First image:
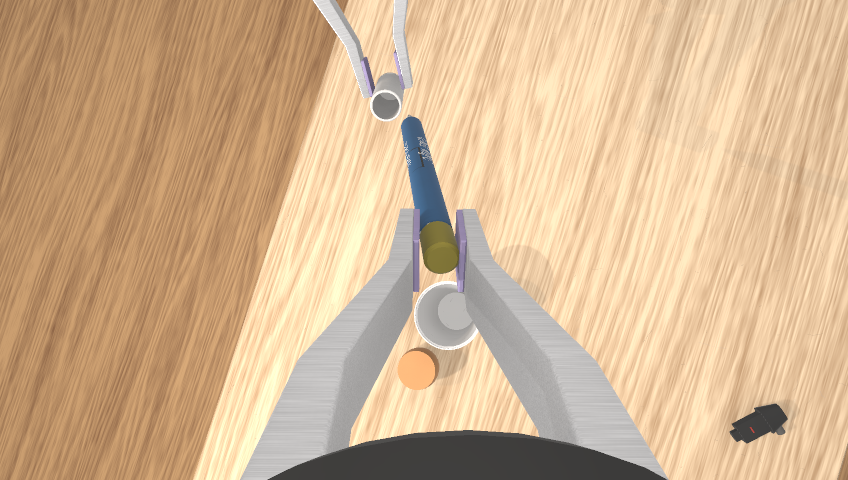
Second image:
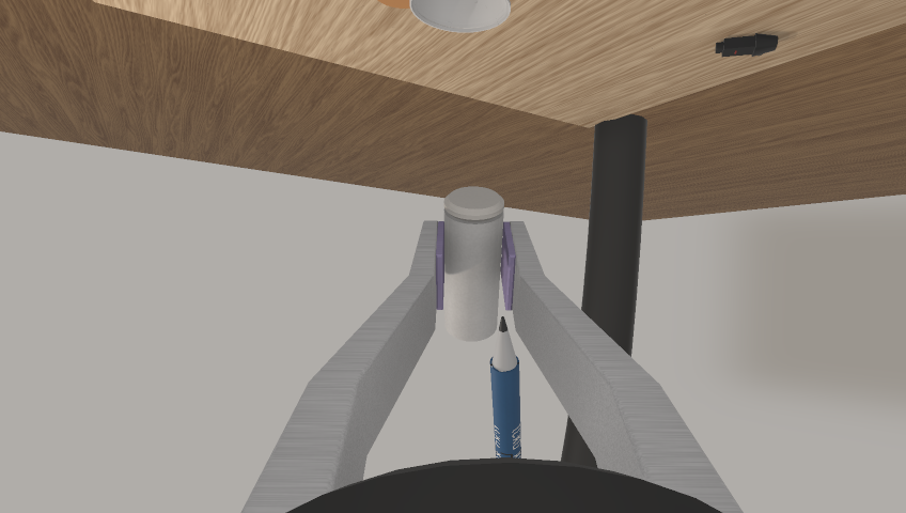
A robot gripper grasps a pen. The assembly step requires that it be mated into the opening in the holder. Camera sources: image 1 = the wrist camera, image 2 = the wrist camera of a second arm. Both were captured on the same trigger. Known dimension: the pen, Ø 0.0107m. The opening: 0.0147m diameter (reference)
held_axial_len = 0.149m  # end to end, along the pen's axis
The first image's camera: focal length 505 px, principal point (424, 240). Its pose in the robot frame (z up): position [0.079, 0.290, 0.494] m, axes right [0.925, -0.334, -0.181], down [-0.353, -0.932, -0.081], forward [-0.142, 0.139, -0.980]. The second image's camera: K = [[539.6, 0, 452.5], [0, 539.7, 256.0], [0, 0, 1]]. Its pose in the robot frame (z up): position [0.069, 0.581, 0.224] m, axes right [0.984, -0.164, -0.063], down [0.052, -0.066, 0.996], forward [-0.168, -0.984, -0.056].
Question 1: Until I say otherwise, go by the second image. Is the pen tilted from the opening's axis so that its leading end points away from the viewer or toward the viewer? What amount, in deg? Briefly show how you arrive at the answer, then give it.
Leading end at (502, 317)
50 mm back along its center line: (506, 414)
If it were straight, that would be at (496, 416)
The difference has a component of 2.5 px away from the viewer
At about 1.98 px/mm, that's 2.5 / 1.98 = 1.3 mm
Its rear end leans asin(1.3 / 50) = 1° that way, so its leading end points toward the viewer
=> 1° toward
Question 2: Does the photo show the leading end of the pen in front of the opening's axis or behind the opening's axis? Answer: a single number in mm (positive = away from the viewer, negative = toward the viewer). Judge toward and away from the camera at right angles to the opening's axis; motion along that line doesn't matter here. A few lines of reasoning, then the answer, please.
The second image: leading end at (502, 317), opening at (470, 325)
The first image: leading end at (408, 115), opening at (385, 106)
Let g be the gap along the axis, d the offset away from the second image's camera, and s the offset to the right in the second image
s ≈ 10.6 mm
In the second image it looks -2.9 mm out along the axis: 0.77 g - 0.64 d + 0.02 s = -2.9
In the first image it looks 1.5 mm out along the axis: 0.26 g + 0.81 d - 0.52 s = 1.5
Solving: g = 2.5 mm, d = 7.9 mm
=> +7.9
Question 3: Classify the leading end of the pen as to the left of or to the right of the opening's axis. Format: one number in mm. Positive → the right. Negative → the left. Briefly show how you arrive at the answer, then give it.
Leading end at (502, 317), opening at (470, 325)
Gap along the axis ≈ 2.4 mm
Pushed straight in, it lands at (503, 311)
Its miss has a component of 31.6 px to the right
Scale that way ≈ 2.97 px/mm
Offset = 31.6 / 2.97 = 10.6 mm
=> +10.6
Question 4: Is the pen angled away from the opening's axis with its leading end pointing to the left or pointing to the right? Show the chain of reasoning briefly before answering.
Leading end at (502, 317)
50 mm back along its center line: (506, 414)
If it were straight, that would be at (496, 416)
The difference has a component of 10.7 px to the right
At about 2.54 px/mm, that's 10.7 / 2.54 = 4.2 mm
Its rear end leans asin(4.2 / 50) = 5° that way, so its leading end points to the left
=> Left
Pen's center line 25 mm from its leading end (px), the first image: (412, 129)
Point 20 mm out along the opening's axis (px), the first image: (383, 116)
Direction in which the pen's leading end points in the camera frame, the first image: [-0.09, -0.49, 0.87]
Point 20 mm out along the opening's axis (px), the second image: (469, 369)
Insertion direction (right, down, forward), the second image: [0.00, -0.85, -0.53]
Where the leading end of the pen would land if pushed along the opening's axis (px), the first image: (409, 114)
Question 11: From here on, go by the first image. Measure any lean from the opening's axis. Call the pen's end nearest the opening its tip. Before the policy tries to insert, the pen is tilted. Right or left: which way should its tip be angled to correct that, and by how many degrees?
Right, 5 degrees
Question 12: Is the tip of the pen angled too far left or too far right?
Too far left
